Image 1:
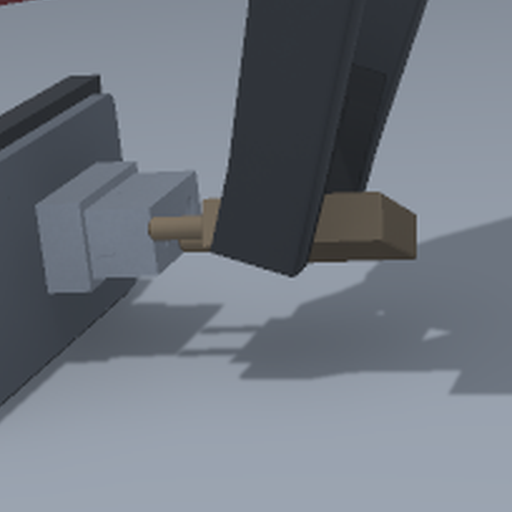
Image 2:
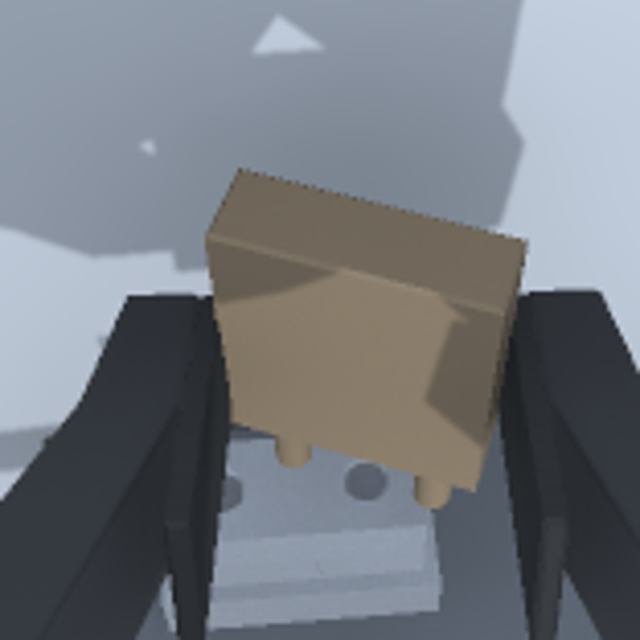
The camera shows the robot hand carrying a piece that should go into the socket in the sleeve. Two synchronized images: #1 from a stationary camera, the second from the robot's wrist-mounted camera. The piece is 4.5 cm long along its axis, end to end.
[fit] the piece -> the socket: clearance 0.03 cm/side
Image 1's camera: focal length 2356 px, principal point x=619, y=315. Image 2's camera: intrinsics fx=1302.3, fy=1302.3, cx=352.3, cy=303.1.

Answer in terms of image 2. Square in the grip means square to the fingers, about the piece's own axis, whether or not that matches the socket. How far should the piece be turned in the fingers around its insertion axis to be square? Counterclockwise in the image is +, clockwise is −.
18.1°
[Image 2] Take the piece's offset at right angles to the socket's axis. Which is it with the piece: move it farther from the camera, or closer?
Move it closer to the camera, 0.8 mm.
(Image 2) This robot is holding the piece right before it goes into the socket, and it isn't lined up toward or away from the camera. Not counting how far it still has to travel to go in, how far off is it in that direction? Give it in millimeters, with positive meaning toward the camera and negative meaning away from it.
-0.8 mm
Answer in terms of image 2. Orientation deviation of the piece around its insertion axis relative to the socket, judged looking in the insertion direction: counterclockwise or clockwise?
clockwise
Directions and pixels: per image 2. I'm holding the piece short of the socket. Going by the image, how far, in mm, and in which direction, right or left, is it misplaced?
8.2 mm, right
